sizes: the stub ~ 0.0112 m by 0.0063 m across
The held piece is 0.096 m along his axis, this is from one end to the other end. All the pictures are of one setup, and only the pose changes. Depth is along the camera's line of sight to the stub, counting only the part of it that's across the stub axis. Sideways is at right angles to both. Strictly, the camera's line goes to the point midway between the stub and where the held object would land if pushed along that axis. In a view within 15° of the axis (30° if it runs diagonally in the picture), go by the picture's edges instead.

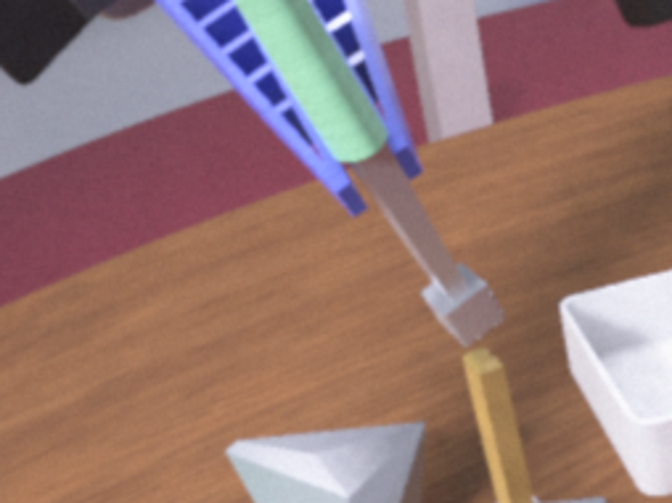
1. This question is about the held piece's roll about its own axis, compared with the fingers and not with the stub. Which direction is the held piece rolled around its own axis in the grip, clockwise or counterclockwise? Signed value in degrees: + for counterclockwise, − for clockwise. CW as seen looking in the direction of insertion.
8
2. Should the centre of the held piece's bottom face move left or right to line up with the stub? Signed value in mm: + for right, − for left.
0.0
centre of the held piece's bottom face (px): (473, 320)
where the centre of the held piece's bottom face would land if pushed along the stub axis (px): (481, 355)

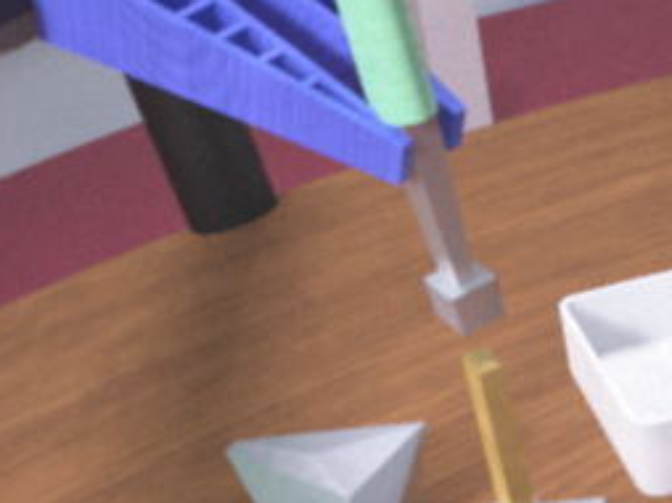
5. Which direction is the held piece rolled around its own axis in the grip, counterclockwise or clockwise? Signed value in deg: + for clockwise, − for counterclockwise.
21
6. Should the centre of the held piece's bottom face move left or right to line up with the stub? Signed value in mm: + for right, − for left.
0.2
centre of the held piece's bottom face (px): (471, 314)
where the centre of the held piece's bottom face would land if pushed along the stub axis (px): (479, 352)

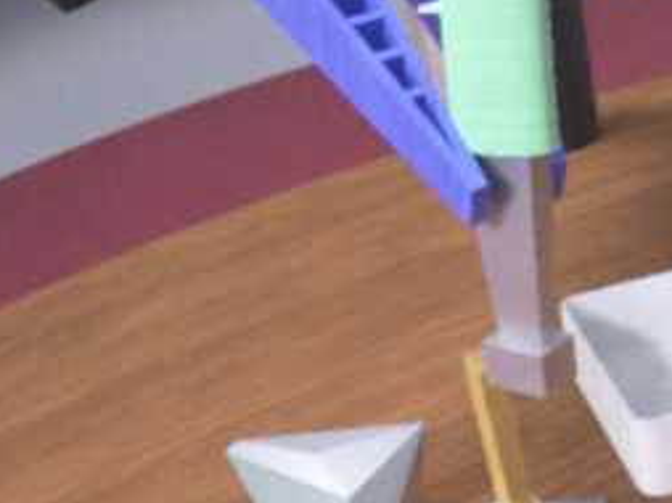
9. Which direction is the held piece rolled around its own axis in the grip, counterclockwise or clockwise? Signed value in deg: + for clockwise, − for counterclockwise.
-27
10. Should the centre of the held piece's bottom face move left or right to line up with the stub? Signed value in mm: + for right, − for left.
-10.3
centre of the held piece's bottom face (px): (532, 379)
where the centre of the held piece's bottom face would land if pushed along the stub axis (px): (536, 397)

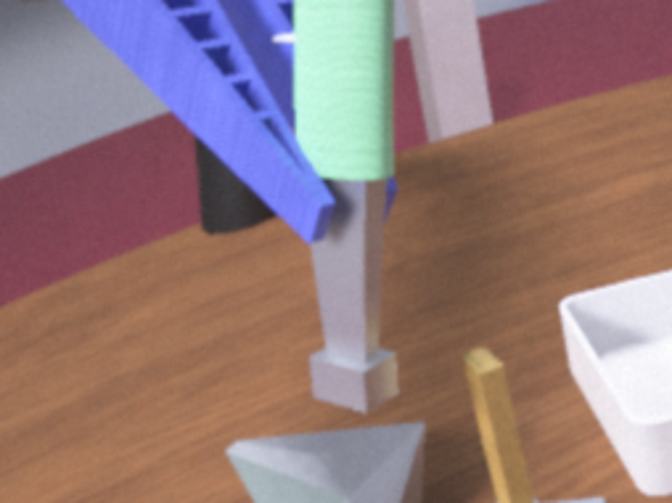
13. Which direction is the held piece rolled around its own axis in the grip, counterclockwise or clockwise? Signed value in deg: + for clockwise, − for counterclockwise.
-18
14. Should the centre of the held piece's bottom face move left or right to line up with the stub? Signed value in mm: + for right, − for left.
31.2
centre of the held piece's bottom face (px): (355, 395)
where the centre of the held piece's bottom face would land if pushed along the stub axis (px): (358, 405)

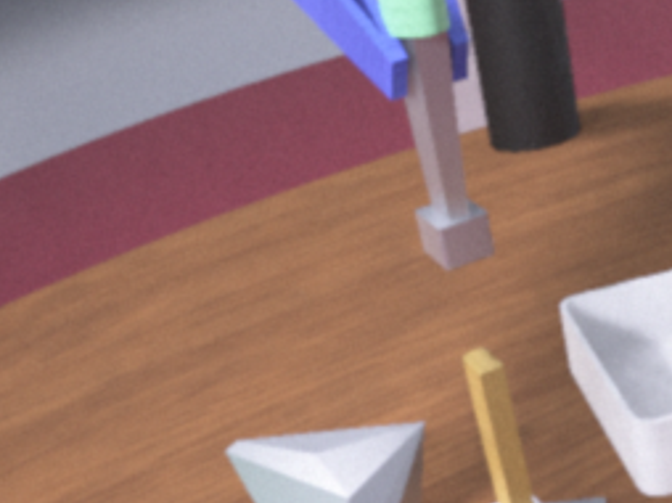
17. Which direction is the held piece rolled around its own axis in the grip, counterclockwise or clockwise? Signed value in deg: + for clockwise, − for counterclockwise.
0
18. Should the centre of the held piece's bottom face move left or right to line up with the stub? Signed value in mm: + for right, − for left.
0.0
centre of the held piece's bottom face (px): (459, 252)
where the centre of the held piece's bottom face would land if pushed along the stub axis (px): (481, 355)

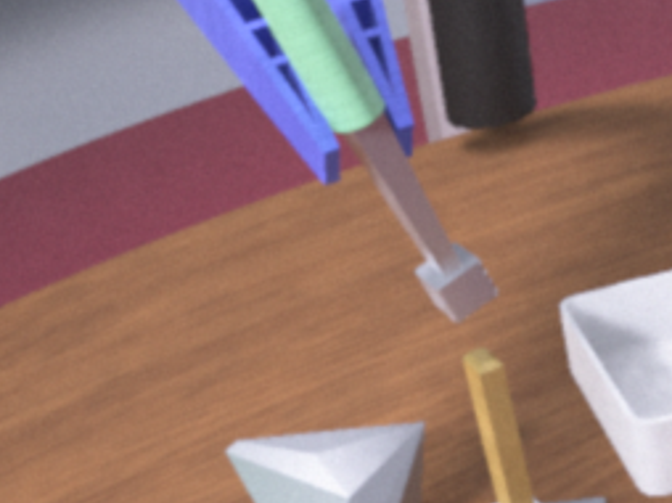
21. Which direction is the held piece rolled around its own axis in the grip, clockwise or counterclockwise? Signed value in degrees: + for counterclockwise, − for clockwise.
-1
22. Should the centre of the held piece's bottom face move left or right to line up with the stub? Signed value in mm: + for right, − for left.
0.6
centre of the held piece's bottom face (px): (466, 298)
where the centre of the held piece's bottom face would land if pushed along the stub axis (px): (477, 351)

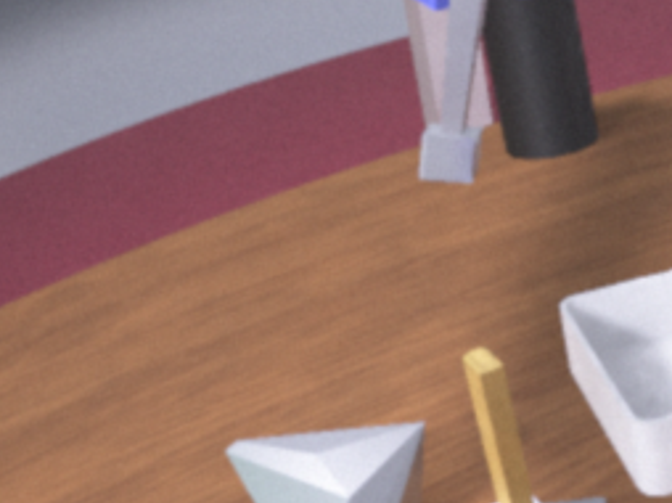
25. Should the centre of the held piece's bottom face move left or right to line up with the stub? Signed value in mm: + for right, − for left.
-1.3
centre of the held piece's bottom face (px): (449, 174)
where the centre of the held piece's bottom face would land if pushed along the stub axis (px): (484, 346)
